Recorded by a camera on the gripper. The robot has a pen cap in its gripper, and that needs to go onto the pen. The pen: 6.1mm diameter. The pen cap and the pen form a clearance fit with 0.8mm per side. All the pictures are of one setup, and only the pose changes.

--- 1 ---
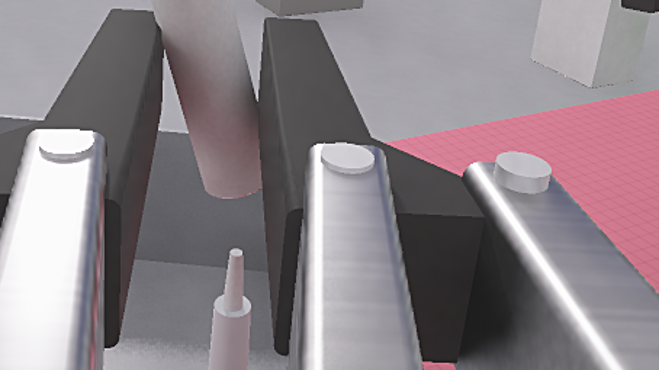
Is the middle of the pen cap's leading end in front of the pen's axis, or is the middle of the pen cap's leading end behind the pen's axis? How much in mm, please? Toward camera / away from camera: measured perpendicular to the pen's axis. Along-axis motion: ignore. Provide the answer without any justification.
1.3 mm behind

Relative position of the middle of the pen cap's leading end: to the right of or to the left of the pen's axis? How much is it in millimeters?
0.3 mm left
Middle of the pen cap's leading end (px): [239, 179]
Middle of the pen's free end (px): [236, 252]

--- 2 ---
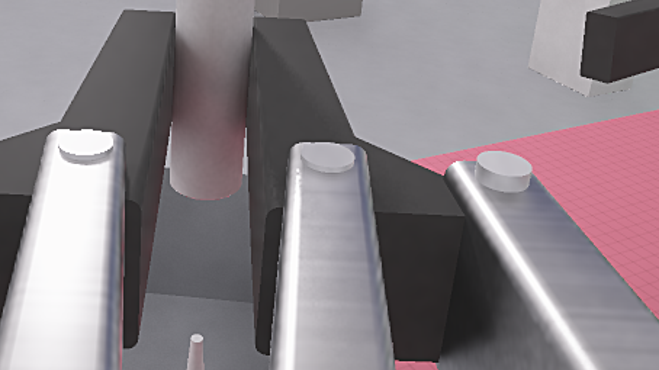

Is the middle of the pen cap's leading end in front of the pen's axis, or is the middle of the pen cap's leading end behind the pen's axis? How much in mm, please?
0.0 mm

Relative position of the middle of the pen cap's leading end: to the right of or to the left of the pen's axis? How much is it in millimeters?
0.0 mm
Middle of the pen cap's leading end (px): [205, 182]
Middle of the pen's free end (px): [197, 338]

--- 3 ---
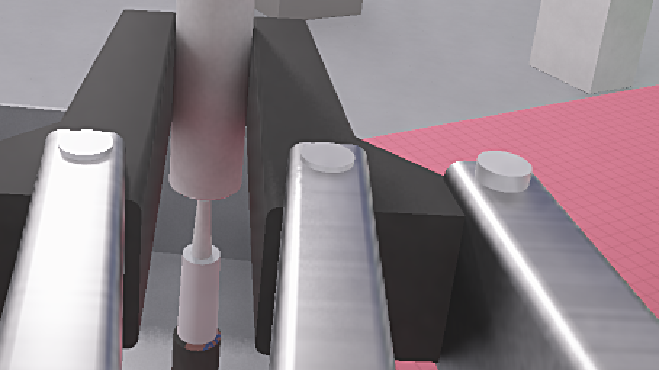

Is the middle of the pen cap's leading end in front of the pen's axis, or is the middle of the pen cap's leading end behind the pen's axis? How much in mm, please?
0.1 mm in front

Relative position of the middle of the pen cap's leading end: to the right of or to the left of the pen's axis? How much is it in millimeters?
0.0 mm
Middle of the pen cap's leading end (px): [205, 182]
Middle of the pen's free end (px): [204, 198]

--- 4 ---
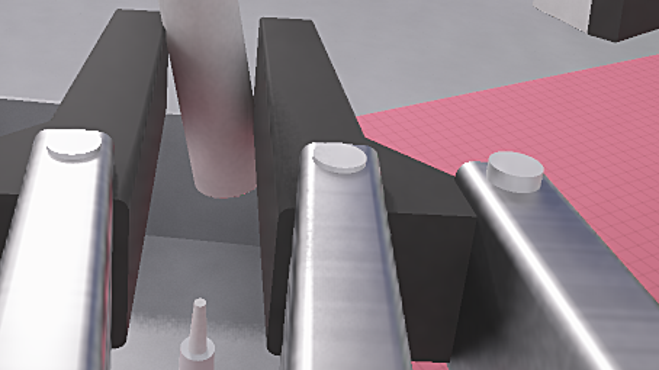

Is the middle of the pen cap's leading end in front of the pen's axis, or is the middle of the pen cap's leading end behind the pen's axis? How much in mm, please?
0.2 mm behind

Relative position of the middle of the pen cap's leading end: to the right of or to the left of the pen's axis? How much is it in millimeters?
3.3 mm right
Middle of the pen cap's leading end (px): [230, 178]
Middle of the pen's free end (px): [200, 302]

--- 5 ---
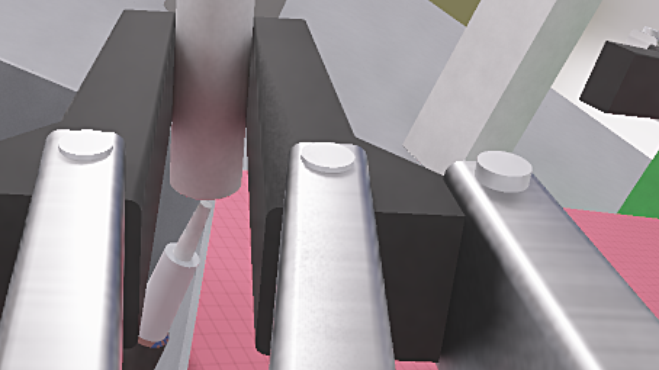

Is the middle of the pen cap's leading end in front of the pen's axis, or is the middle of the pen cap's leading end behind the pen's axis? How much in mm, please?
1.1 mm in front

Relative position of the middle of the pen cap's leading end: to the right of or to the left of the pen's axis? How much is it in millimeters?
1.4 mm left
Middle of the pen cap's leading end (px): [205, 182]
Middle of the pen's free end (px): [206, 204]

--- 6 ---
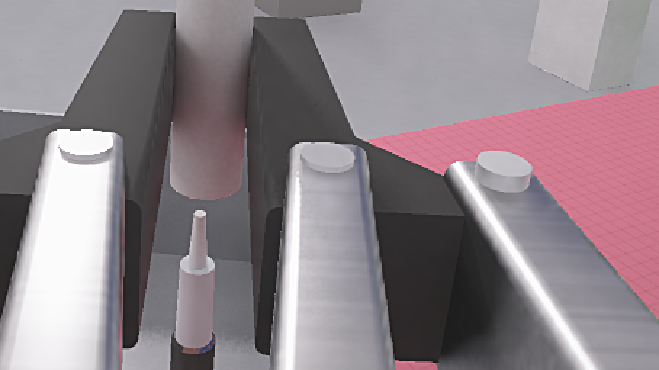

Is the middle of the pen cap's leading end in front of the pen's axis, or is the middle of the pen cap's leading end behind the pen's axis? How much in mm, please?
7.7 mm in front

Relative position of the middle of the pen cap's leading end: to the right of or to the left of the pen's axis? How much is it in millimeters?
0.6 mm right
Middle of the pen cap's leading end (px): [205, 182]
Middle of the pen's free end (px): [200, 213]

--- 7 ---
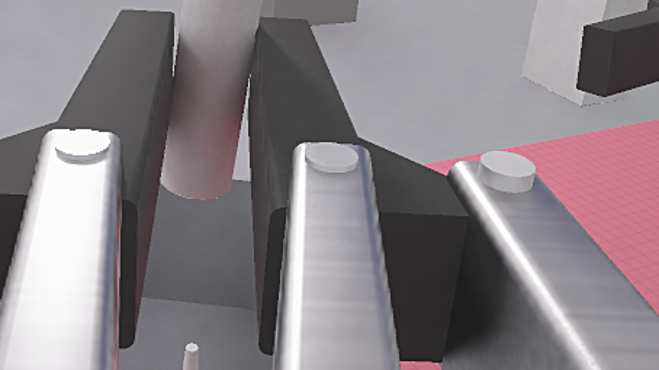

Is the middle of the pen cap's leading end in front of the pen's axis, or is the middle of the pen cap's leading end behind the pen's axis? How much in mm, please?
0.1 mm behind

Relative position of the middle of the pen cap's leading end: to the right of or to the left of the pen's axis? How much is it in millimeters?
1.3 mm left
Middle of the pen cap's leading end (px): [195, 182]
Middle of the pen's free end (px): [192, 347]

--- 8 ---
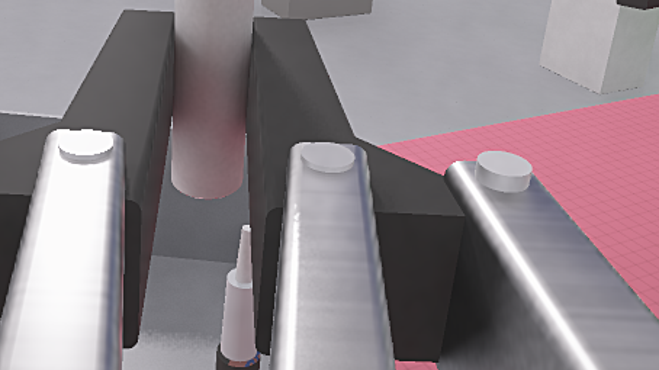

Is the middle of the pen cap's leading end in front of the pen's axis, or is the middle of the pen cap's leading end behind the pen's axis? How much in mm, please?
6.4 mm in front

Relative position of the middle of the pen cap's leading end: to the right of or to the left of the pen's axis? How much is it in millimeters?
6.6 mm left
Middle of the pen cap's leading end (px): [206, 179]
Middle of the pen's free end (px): [248, 227]
